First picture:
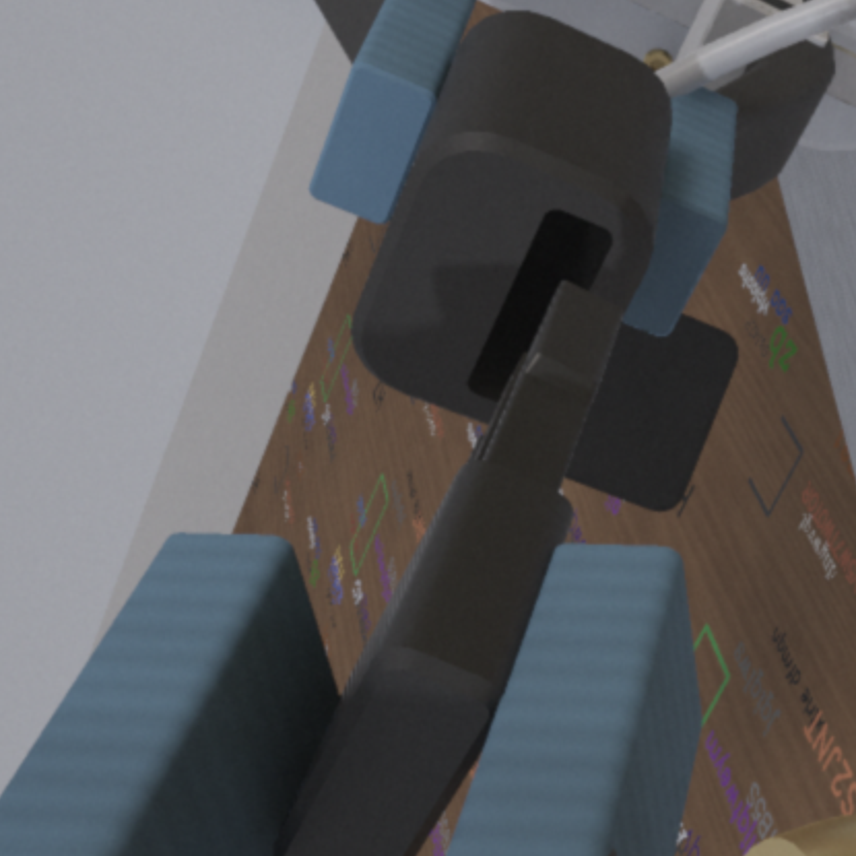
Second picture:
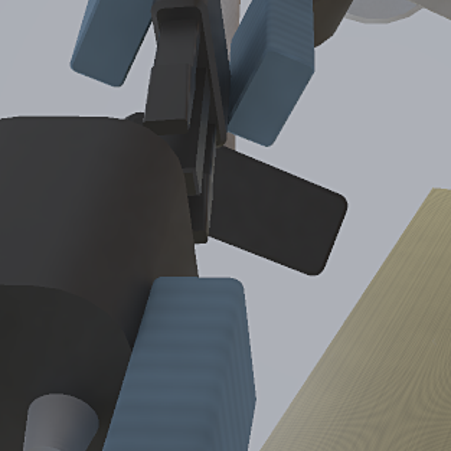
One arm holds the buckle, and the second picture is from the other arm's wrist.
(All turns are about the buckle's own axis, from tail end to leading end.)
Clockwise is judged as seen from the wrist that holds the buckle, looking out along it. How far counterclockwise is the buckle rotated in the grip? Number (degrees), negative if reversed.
-31
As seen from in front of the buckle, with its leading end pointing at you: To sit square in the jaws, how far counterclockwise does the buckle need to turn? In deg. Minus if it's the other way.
-31
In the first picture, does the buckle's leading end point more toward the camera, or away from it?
away
